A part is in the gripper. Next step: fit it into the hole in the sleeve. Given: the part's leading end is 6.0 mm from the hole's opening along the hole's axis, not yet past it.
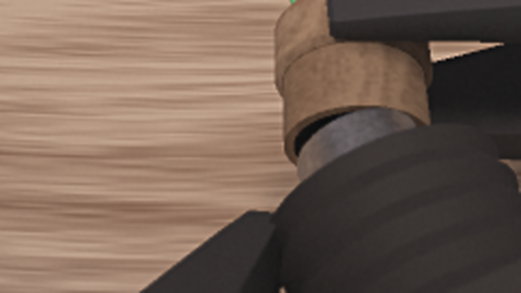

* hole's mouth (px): [358, 145]
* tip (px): [354, 147]
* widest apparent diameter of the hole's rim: 129 px
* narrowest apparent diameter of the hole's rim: 65 px
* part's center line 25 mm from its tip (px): [428, 285]
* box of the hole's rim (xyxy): [293, 110, 422, 177]
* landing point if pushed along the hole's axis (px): [352, 114]
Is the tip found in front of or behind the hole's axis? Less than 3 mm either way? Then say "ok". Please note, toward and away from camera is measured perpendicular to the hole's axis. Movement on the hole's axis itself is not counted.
in front
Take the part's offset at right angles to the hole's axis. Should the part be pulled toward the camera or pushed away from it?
pushed
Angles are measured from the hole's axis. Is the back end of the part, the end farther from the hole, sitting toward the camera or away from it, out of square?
Toward the camera
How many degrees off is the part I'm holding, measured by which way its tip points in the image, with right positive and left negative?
-19.4°
